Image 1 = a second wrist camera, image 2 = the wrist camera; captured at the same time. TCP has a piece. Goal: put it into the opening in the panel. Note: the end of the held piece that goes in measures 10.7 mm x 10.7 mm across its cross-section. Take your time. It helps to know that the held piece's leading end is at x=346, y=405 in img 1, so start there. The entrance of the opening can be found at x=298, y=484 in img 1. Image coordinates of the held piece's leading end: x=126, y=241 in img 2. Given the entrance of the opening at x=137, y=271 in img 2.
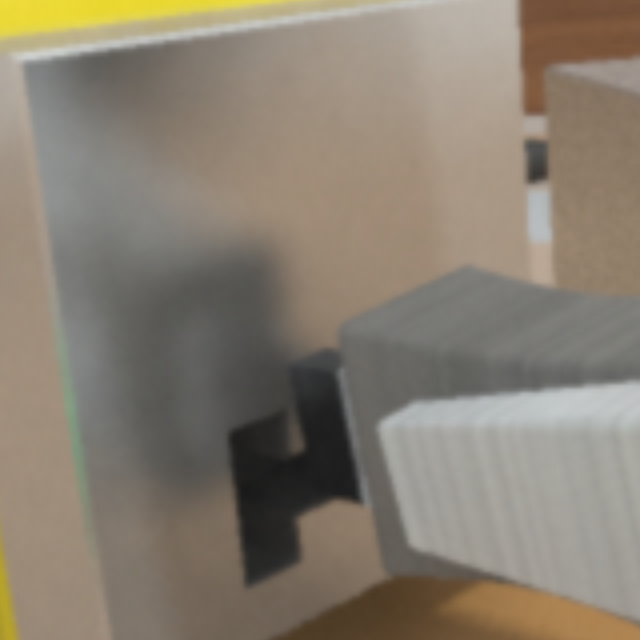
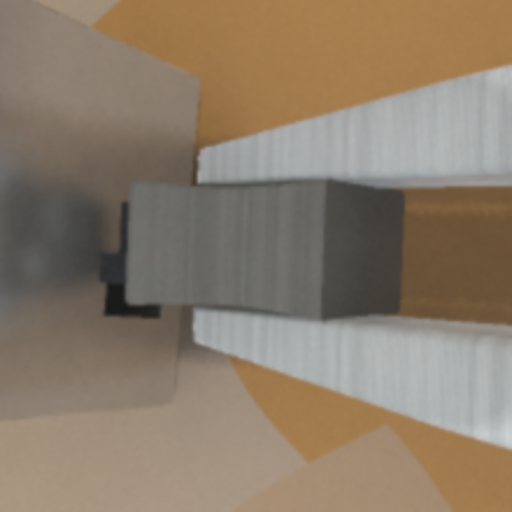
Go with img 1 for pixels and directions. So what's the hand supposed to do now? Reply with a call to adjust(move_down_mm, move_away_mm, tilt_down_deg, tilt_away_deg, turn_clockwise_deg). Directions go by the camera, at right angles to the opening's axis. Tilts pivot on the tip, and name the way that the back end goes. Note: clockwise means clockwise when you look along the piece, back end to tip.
adjust(7.0, -0.5, 3, 2, 5)
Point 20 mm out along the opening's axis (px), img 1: x=494, y=539
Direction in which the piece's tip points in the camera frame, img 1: [-0.79, -0.13, 0.60]
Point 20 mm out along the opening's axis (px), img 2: x=260, y=279
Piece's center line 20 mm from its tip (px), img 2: x=251, y=246
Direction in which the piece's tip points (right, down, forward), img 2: [-0.84, -0.04, 0.55]
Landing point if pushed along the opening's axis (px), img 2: x=112, y=241
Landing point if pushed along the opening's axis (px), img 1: x=324, y=400
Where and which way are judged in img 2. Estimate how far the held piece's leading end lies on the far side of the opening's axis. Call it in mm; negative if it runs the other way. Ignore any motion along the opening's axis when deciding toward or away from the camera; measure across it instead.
-5.7
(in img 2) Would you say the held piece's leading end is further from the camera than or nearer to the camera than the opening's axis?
Nearer
